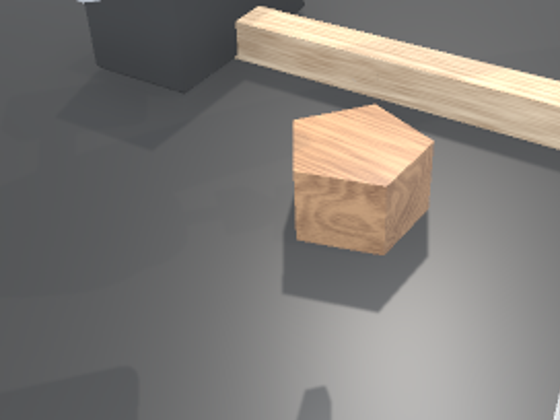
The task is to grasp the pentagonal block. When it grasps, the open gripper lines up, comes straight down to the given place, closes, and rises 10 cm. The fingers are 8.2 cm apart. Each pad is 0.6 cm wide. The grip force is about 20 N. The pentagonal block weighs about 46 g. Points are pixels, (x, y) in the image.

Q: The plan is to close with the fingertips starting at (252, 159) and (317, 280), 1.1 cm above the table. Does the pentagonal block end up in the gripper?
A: No
